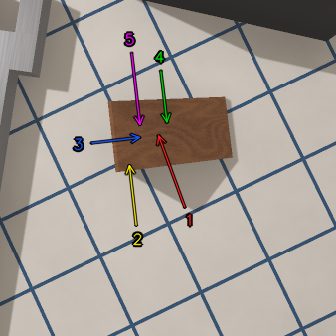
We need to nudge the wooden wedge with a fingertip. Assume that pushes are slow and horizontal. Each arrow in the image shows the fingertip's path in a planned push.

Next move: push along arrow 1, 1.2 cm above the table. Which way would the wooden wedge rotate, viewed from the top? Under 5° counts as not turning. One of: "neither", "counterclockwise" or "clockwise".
neither
